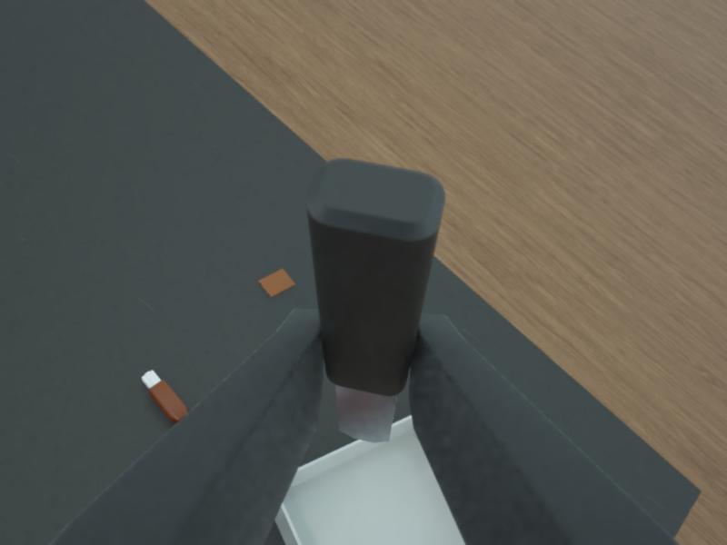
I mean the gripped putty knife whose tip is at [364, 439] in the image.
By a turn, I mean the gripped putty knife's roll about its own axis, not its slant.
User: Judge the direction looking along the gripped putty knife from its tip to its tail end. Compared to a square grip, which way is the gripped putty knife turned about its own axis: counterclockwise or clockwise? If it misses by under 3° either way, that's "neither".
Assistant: counterclockwise
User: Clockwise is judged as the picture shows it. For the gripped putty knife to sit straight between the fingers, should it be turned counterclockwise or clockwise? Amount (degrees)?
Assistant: counterclockwise, 11°
